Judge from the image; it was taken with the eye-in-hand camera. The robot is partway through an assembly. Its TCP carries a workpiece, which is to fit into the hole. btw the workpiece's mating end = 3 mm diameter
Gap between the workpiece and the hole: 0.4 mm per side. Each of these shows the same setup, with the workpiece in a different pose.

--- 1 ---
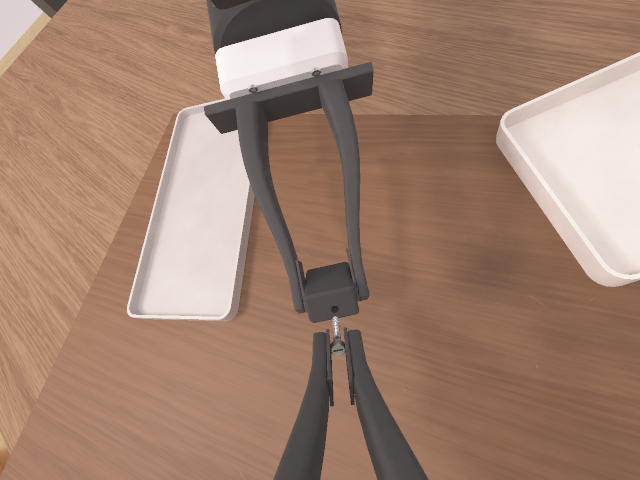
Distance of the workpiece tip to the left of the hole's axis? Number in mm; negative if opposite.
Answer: 0

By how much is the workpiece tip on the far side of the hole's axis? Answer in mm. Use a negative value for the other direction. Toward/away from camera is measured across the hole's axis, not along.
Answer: 0

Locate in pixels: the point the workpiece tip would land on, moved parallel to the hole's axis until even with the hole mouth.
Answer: (334, 309)

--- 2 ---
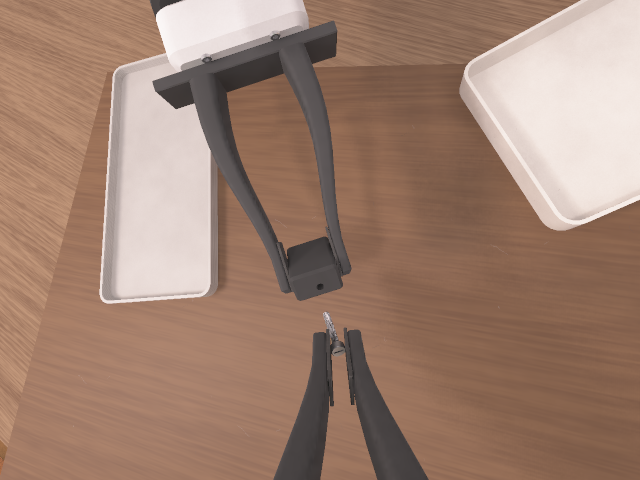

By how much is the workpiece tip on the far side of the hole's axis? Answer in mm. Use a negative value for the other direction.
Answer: 1

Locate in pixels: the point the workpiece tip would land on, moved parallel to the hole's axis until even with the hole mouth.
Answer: (320, 289)

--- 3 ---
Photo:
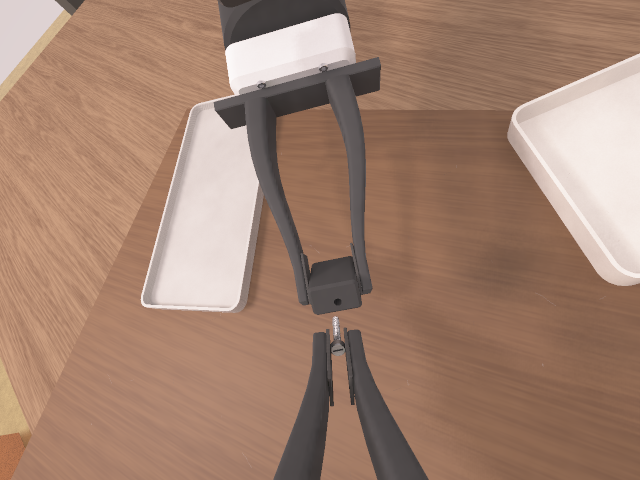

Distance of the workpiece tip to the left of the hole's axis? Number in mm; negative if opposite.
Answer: 1

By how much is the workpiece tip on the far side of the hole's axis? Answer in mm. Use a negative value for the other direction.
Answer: 1

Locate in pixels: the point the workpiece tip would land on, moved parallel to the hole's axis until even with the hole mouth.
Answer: (335, 304)

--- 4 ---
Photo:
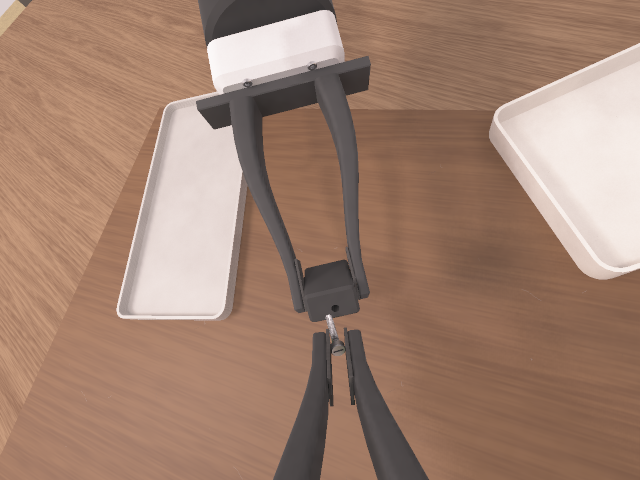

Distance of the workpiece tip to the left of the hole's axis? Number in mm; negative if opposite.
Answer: 3

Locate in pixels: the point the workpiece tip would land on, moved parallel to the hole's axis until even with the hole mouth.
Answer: (327, 308)
